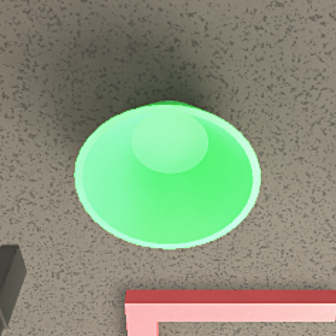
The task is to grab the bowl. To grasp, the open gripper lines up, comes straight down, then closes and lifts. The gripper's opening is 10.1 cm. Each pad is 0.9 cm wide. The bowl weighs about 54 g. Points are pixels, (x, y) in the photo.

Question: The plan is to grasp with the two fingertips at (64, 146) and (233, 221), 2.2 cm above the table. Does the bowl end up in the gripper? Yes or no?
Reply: Yes
